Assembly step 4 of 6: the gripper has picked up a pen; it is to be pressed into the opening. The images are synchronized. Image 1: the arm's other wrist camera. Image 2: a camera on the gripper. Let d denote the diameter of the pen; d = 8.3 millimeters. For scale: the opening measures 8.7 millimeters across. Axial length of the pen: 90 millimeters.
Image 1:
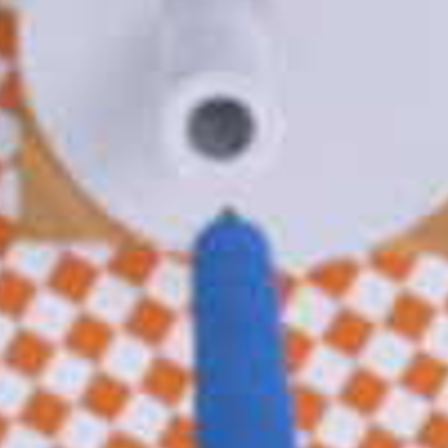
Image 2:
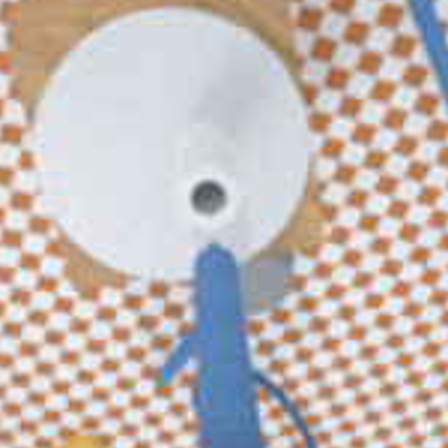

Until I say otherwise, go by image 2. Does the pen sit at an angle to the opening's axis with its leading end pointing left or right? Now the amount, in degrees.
0°
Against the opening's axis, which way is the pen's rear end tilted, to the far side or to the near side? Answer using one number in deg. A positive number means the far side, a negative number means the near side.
0
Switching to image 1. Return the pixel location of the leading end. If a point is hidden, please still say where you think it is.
[227, 209]
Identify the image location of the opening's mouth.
[220, 129]
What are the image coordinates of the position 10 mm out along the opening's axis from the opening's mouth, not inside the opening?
[223, 157]
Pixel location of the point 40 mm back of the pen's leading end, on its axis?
[241, 389]
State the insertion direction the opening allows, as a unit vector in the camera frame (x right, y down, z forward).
[-0.01, -0.33, 0.94]
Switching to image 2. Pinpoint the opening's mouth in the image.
[209, 198]
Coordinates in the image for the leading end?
[212, 241]
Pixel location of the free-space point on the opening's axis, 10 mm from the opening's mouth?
[210, 214]
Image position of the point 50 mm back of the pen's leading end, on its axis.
[224, 373]
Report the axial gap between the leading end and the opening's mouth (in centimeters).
2.60 cm
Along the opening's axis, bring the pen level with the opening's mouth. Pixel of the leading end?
[209, 198]
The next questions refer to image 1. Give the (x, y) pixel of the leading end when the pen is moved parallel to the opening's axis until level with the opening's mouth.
[220, 130]
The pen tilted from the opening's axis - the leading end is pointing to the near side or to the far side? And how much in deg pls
0°
